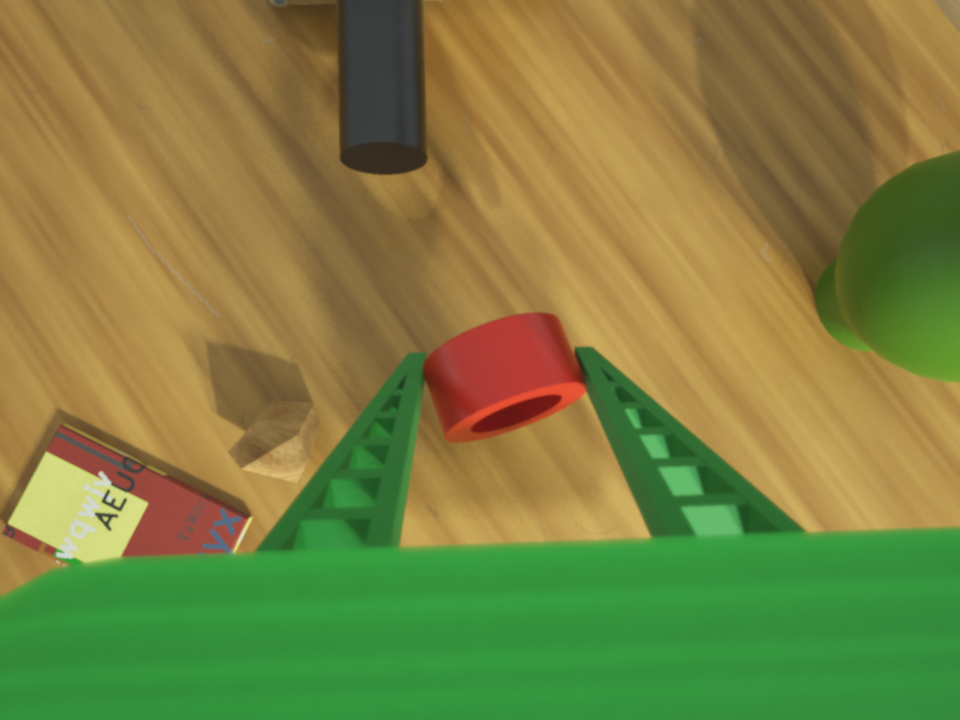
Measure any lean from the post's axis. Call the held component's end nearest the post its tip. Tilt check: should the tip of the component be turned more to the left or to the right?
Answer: right
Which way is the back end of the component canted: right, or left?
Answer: It's canted right.
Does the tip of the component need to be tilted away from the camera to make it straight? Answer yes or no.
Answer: no
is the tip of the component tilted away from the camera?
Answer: yes
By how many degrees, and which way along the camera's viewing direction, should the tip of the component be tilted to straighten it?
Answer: 13° toward the camera
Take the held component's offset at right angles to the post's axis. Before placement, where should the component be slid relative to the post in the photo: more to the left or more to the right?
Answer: It should be slid more to the left.
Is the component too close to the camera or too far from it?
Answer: Too close
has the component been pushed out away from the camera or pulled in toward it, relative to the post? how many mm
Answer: pulled in toward the camera, 2 mm
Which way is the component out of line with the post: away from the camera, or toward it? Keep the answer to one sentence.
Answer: It is out of line toward the camera.
